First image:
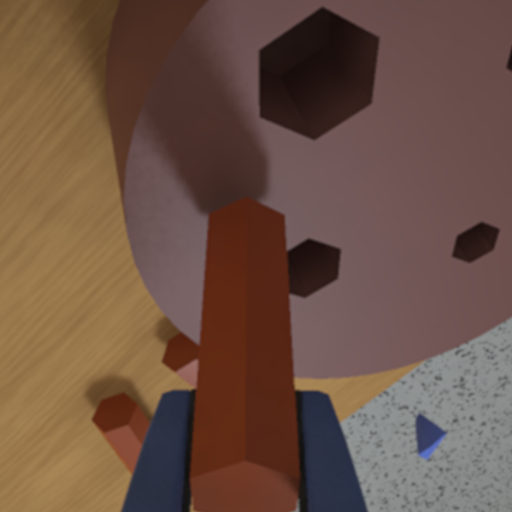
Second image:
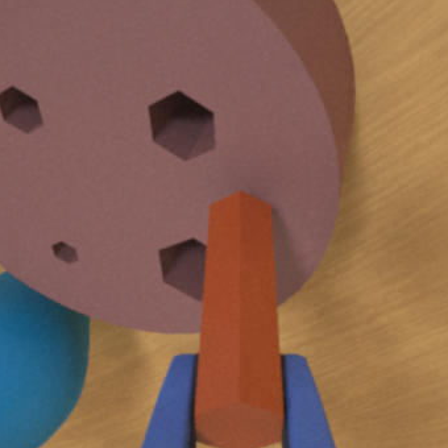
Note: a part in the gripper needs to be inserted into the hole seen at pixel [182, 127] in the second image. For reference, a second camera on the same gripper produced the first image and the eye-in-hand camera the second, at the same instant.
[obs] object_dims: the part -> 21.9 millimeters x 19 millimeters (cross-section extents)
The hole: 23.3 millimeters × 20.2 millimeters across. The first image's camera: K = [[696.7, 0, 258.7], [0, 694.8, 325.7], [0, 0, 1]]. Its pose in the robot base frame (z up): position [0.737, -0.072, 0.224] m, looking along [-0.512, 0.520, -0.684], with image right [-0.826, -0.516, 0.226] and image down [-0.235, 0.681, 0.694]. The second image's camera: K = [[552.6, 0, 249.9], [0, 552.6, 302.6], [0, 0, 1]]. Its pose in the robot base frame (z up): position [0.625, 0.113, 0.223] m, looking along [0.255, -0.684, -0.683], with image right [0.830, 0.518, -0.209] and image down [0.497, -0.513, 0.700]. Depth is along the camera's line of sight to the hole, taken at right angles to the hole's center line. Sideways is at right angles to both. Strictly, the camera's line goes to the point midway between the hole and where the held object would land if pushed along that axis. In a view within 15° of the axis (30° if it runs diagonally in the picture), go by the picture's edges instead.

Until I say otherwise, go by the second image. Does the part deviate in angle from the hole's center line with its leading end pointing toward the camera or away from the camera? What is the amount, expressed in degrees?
away, 5°
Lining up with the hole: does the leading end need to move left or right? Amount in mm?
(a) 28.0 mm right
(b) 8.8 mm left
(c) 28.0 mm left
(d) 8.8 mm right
c
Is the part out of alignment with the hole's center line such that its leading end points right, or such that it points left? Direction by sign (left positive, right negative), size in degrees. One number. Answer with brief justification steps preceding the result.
Leading end at [240, 219]
50 mm back along its center line: [239, 339]
If it were straight, that would be at [196, 336]
The difference has a component of 38.6 px right
At about 3.91 px/mm, that's 38.6 / 3.91 = 9.9 mm
Its rear end leans asin(9.9 / 50) = 11° that way, so its leading end points left
Answer: +11
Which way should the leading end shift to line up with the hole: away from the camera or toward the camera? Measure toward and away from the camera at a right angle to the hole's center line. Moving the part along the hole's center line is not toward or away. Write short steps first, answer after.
The second image: leading end at [240, 219], hole at [182, 127]
The first image: leading end at [246, 232], hole at [306, 269]
Let g be the gap along the axis, d the offset away from the second image's camera, and s the offset to the right in the second image
s ≈ 28.0 mm
In the second image it looks 13.5 mm out along the axis: 0.55 g + 0.82 d - 0.12 s = 13.5
In the first image it looks -14.8 mm out along the axis: 0.69 g - 0.52 d - 0.5 s = -14.8
Solving: g = 9.5 mm, d = 14.2 mm
Answer: toward
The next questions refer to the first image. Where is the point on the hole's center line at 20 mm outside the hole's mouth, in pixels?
[326, 315]
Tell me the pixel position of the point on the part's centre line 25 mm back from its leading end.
[246, 299]
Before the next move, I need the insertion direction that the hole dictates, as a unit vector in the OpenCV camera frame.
[-0.23, -0.69, 0.68]
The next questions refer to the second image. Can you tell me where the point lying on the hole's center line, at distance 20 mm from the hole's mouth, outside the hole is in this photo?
[161, 162]
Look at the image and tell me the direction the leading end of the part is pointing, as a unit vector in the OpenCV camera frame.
[-0.01, -0.71, 0.70]
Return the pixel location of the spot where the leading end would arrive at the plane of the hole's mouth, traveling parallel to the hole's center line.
[246, 202]
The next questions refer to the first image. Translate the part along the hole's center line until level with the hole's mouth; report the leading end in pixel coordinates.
[238, 210]
